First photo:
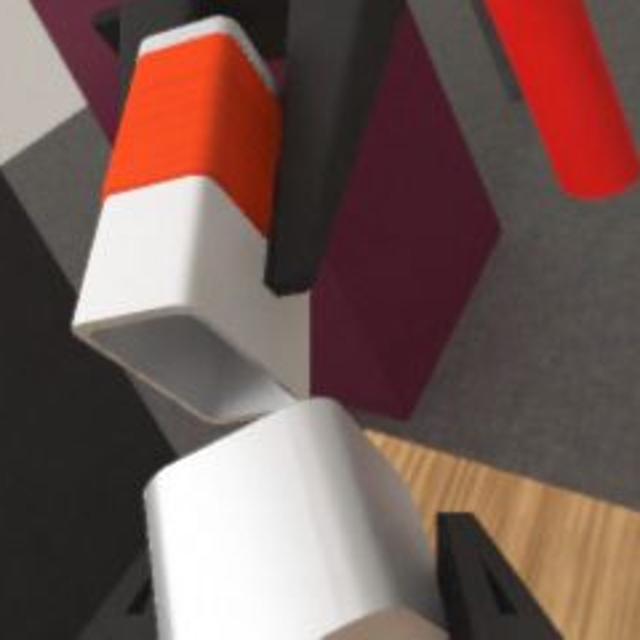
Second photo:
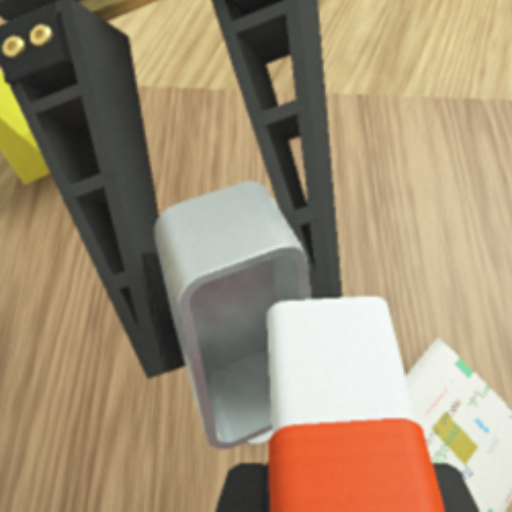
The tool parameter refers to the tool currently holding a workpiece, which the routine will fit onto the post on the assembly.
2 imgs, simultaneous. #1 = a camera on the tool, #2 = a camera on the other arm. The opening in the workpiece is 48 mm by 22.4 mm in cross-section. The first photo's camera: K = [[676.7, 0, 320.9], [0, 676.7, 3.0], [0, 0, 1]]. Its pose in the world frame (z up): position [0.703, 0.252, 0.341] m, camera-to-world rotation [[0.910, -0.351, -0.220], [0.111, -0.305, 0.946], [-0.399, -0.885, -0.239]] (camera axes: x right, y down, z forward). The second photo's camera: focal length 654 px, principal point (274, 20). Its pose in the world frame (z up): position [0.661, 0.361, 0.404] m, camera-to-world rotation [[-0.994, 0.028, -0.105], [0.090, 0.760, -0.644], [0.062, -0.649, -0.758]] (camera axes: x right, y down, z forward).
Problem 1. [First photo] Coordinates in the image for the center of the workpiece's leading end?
(295, 488)
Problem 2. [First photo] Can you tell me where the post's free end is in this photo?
(202, 372)
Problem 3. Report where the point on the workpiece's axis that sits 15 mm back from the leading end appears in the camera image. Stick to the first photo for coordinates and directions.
(327, 614)
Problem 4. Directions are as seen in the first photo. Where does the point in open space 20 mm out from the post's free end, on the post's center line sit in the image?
(184, 525)
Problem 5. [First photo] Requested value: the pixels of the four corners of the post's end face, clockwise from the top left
(62, 326), (188, 301), (314, 410), (211, 425)
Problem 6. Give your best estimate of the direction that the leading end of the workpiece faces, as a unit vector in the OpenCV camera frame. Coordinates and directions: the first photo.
[-0.31, -0.56, 0.77]
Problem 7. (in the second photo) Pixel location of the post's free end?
(326, 389)
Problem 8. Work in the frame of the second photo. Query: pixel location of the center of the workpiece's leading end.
(255, 353)
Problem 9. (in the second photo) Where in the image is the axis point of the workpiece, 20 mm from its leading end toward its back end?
(226, 285)
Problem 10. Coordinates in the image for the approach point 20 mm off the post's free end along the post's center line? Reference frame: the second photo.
(315, 301)
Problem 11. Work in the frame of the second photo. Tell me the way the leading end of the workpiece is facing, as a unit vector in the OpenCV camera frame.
[0.36, 0.37, -0.86]
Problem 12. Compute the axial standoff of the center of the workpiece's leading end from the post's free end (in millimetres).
15.1 mm
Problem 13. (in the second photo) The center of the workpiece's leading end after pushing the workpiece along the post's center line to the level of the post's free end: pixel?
(257, 424)
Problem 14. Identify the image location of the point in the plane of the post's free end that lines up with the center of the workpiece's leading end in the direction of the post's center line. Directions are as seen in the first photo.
(296, 379)
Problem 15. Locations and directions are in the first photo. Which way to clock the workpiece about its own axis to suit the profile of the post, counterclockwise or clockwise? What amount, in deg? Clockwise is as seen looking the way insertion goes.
counterclockwise, 4°
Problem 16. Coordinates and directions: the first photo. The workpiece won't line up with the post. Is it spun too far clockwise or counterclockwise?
It's spun 4° too far clockwise.
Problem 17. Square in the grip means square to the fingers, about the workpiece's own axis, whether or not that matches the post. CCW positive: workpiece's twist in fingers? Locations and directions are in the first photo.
+19°
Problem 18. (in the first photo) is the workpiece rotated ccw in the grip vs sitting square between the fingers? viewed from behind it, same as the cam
yes
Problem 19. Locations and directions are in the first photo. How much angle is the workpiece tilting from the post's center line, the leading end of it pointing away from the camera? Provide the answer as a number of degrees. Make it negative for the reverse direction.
7
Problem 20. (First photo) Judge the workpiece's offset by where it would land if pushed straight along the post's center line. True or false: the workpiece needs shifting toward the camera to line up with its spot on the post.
True
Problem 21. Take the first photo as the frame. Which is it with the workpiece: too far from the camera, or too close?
Too far from the camera, 1.9 mm.
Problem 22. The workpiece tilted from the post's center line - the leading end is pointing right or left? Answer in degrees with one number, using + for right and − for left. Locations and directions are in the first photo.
-17
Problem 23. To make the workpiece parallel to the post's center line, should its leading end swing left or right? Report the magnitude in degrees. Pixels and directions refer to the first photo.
right, 17°
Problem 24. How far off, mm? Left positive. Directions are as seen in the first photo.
-15.6 mm
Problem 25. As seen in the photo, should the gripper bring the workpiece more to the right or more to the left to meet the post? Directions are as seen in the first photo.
It should bring it more to the left.
